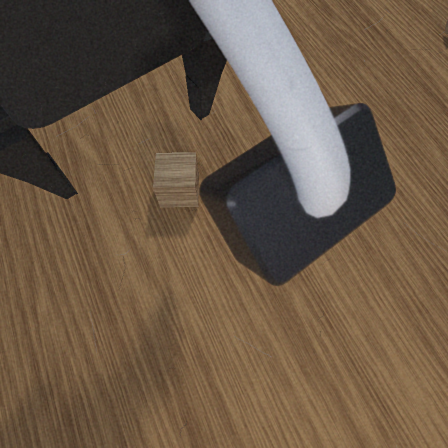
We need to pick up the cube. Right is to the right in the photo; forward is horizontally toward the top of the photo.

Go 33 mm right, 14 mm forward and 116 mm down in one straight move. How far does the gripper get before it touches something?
About 112 mm
